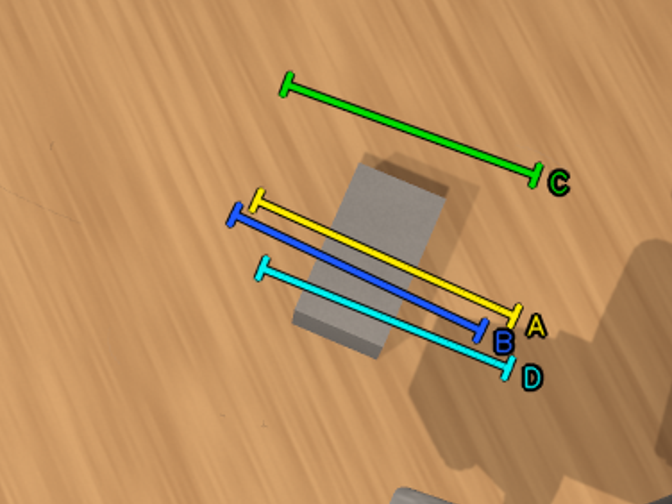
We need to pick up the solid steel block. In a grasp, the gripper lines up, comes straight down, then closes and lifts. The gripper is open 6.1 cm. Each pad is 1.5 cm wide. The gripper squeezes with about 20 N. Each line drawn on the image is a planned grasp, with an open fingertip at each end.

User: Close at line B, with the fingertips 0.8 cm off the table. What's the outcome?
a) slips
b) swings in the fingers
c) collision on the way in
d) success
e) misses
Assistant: d
